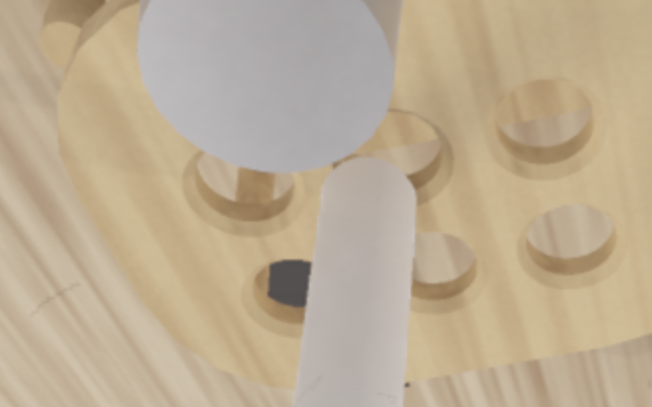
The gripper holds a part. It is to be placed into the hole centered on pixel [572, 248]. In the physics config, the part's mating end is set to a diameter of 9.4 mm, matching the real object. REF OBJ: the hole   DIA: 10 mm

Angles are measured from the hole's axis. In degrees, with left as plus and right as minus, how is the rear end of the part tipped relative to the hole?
+3.3°
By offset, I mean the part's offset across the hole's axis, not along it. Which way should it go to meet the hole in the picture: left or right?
Right
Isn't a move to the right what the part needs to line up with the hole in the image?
Yes
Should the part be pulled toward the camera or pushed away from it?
pushed
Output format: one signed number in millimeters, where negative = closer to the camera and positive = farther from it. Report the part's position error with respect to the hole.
-11.2
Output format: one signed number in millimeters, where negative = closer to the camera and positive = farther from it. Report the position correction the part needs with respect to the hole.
11.2
